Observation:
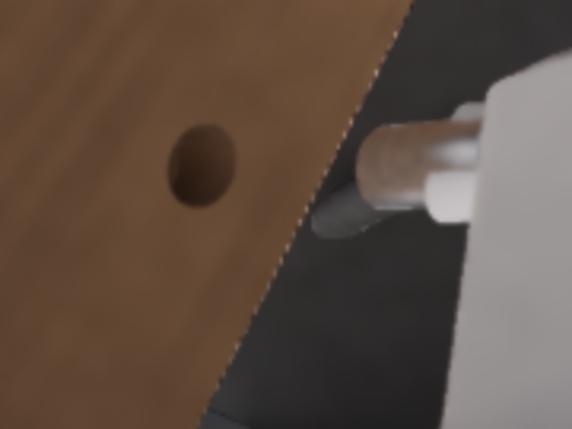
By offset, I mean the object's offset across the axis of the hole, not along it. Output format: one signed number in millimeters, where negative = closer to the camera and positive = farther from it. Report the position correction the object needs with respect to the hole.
-1.0

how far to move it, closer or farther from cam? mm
closer, 1.0 mm
